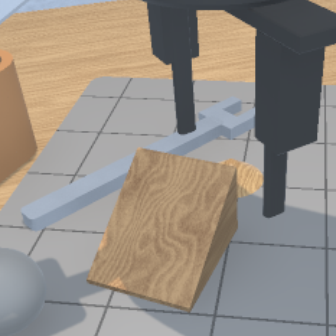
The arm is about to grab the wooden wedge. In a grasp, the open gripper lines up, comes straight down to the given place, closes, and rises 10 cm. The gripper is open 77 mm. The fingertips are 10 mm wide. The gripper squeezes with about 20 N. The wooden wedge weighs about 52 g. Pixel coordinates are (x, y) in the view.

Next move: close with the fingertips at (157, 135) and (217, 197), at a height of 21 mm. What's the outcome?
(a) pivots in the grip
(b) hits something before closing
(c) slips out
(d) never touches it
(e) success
b
